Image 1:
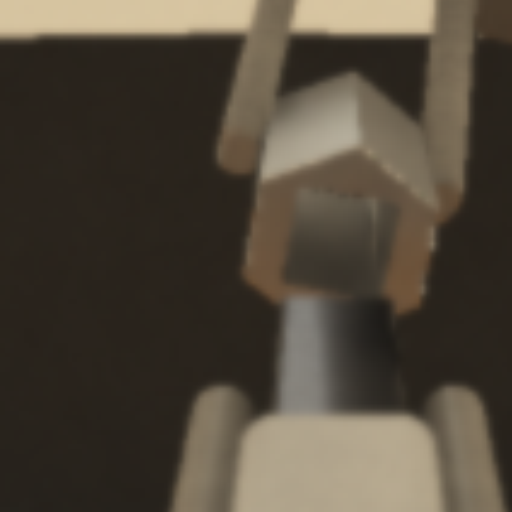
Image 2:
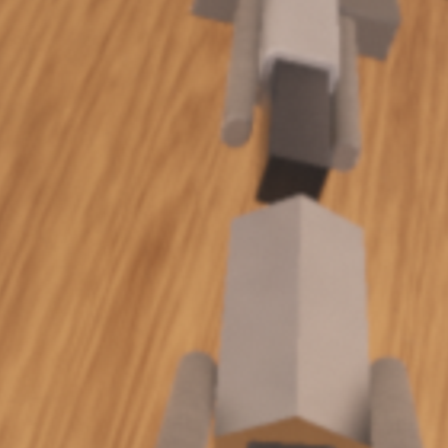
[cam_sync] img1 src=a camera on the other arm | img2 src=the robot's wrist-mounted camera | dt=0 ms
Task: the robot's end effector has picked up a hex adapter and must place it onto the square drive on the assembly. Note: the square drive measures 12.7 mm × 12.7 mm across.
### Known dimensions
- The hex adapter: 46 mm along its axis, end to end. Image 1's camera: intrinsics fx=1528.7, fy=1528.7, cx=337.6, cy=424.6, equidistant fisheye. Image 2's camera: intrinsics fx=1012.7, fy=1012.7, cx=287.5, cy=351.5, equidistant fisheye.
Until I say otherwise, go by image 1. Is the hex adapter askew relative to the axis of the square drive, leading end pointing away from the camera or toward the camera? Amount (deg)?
1 degree toward
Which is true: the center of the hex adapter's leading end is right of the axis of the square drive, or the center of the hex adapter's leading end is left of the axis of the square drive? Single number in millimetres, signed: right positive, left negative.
0.3
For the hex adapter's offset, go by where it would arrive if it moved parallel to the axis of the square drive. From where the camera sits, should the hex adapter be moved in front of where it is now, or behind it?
behind
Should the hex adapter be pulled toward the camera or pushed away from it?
pushed
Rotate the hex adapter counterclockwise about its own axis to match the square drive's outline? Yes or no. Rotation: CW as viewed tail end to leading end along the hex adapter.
No
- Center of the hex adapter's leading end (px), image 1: [340, 244]
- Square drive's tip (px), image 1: [338, 349]
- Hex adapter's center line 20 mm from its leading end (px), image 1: [339, 200]
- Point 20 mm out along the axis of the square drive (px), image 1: [338, 288]
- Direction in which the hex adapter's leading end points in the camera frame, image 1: [0.01, 0.41, -0.91]
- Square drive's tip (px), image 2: [291, 185]
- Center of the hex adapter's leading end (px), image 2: [294, 250]
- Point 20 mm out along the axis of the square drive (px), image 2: [289, 254]
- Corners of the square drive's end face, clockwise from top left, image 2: [268, 153], [332, 168], [314, 215], [252, 202]
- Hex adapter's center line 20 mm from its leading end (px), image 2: [292, 334]
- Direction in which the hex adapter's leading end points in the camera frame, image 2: [0.02, -0.76, 0.65]
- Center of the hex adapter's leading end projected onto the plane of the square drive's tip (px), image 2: [296, 167]
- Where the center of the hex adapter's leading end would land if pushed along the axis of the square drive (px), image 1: [341, 311]
